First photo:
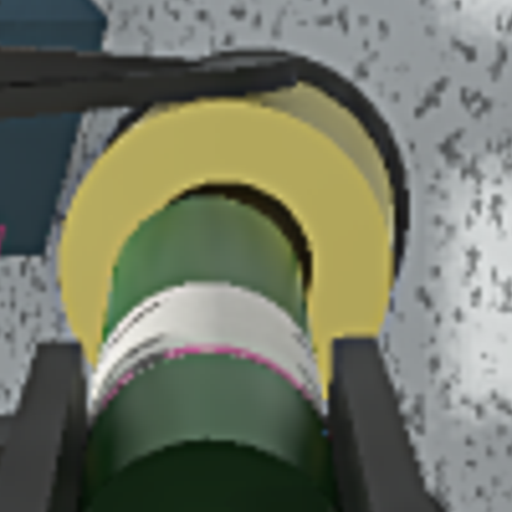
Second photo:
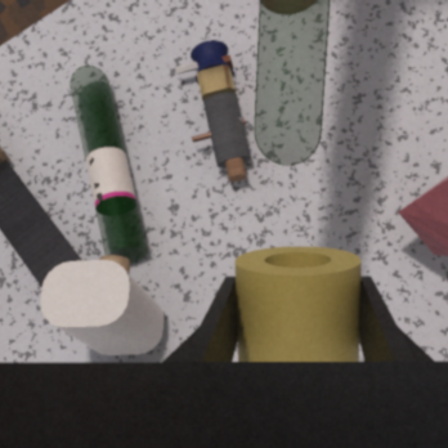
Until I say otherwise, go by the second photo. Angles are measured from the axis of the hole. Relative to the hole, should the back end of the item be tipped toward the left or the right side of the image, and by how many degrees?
Toward the left side, 4 degrees
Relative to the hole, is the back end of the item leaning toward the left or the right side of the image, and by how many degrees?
Toward the right side, 4 degrees
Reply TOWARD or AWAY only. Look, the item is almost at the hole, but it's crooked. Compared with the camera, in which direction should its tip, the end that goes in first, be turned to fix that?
AWAY
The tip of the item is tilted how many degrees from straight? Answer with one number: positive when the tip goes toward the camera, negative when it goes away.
+4°
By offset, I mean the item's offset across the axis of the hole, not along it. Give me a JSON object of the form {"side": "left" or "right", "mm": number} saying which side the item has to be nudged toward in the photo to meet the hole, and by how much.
{"side": "right", "mm": 2.5}
